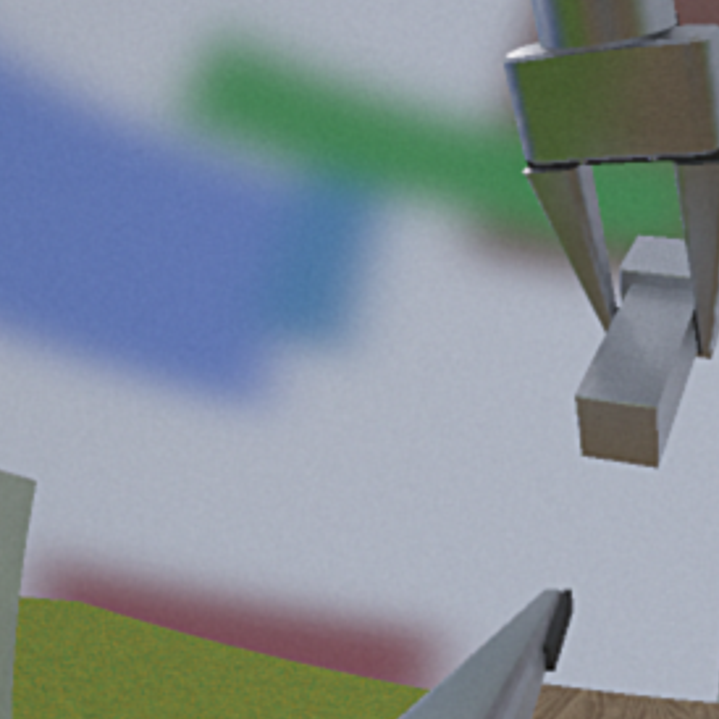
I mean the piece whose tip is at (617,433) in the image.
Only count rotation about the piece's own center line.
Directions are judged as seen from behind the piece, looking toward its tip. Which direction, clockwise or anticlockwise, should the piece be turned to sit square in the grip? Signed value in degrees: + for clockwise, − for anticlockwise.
8
